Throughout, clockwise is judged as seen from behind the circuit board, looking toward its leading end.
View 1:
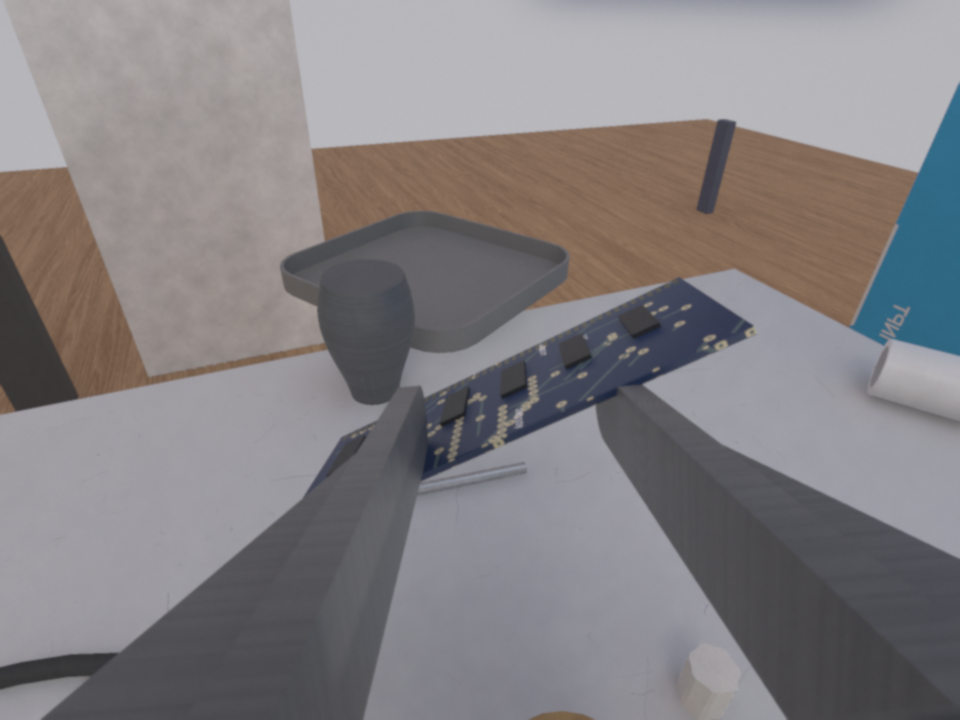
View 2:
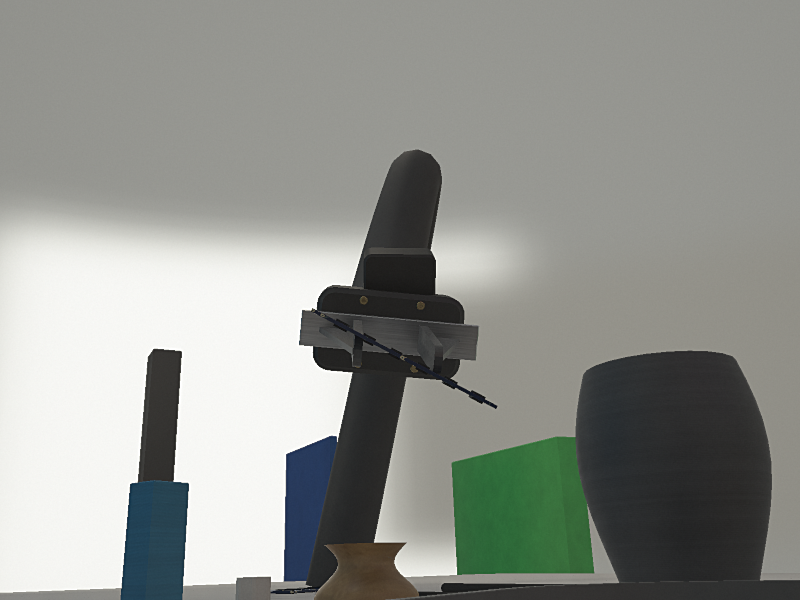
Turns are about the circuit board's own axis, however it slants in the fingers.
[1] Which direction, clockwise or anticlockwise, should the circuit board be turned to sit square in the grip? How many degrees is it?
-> Clockwise, 22.8 degrees
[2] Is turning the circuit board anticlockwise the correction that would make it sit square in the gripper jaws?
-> No
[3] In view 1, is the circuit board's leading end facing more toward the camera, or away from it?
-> Away
